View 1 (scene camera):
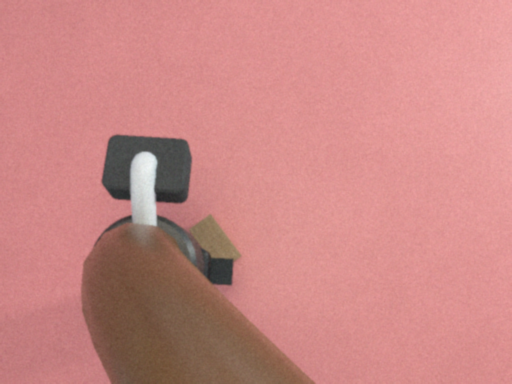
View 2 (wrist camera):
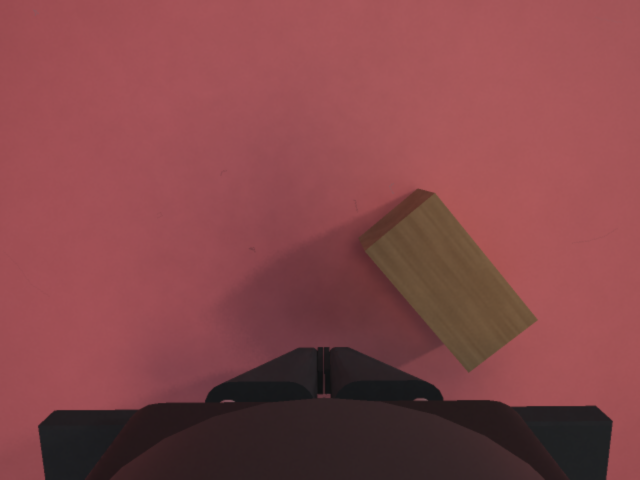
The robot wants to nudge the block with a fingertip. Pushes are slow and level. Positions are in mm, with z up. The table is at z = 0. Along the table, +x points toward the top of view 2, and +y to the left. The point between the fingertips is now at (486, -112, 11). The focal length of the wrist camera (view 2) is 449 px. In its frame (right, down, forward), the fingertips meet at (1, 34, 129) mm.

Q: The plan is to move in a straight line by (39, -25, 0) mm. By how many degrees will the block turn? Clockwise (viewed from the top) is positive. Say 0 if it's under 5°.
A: 53

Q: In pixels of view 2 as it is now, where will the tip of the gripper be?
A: (415, 222)

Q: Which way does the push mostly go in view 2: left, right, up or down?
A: up

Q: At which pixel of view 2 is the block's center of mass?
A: (441, 276)
